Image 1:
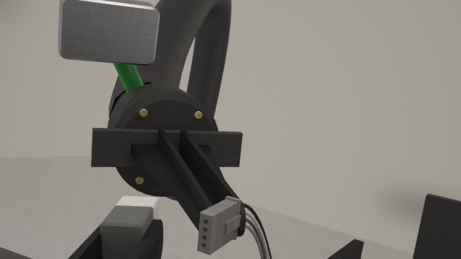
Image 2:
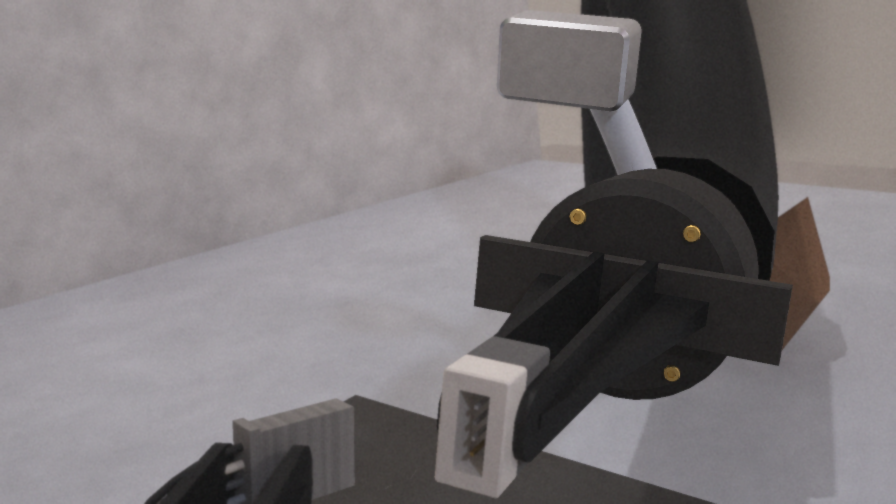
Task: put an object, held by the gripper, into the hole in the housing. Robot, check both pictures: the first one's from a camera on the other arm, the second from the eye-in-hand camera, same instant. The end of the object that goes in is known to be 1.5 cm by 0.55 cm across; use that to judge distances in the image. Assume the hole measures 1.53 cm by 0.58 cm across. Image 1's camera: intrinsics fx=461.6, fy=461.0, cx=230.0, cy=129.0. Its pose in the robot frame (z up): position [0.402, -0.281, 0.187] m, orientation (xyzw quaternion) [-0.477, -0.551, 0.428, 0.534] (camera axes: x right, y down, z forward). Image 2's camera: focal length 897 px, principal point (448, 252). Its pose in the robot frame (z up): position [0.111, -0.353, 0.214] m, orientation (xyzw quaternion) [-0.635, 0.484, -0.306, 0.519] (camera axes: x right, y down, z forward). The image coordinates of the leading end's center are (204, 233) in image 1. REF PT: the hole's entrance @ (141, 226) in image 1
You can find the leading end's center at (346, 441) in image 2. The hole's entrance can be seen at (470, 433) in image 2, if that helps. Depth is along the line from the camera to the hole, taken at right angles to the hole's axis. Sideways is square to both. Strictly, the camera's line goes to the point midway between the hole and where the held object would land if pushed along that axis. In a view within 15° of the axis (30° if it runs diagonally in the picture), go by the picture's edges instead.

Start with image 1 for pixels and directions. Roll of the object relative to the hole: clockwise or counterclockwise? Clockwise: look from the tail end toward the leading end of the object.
Counterclockwise
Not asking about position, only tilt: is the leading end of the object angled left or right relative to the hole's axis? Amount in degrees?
Left, 25 degrees
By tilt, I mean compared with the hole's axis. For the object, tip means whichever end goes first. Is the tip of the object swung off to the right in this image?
No.
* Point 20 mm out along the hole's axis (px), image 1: (153, 205)
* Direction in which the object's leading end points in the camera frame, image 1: [-0.48, 0.12, -0.87]
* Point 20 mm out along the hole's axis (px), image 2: (422, 477)
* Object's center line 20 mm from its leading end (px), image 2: (246, 471)
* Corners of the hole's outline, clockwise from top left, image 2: (459, 389), (490, 396), (482, 477), (452, 469)
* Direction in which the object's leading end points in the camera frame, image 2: [0.76, -0.12, 0.63]
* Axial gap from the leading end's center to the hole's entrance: 6.3 mm
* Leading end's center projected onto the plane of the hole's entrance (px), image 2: (363, 429)
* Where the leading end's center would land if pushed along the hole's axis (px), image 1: (202, 241)
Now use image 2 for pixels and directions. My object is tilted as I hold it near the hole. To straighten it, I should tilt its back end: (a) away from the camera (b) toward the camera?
b
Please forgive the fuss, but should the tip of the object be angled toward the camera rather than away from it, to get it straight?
No
